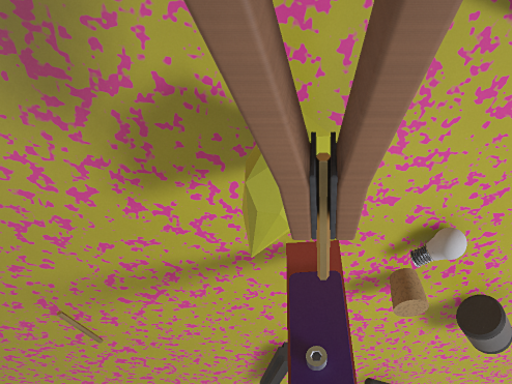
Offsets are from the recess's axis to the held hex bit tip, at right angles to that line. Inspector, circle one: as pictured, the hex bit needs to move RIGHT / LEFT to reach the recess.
Left
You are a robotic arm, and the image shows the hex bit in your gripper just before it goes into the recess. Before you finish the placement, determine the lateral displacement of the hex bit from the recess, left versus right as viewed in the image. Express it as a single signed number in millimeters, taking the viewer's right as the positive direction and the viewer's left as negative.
+3.4 mm
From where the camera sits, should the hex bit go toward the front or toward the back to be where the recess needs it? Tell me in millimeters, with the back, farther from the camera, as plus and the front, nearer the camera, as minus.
-1.0 mm
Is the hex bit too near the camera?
No
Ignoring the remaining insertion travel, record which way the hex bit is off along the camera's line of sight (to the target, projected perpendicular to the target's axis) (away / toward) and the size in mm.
Away, 1.0 mm
